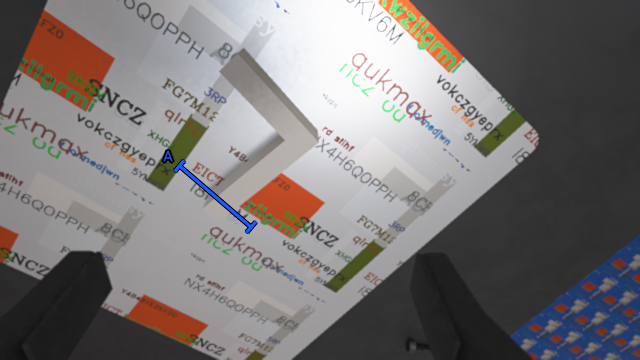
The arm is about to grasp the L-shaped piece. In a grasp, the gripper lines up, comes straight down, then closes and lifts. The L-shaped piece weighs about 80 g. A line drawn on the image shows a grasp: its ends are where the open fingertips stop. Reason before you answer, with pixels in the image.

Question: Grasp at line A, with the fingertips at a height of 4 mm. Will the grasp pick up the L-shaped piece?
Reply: Open fingertips: (179, 165) and (251, 227)
Way in: clear.
The fingers overlap it by 24 mm from their tips.
Width at the pads: 17 mm
Once gripped, the pads press on it head-on.
Weight: about 80 g
Center of mass: (261, 143), 72 mm horizontally from the middle of where it's gripped
The pads can hold that.
Answer: Yes.
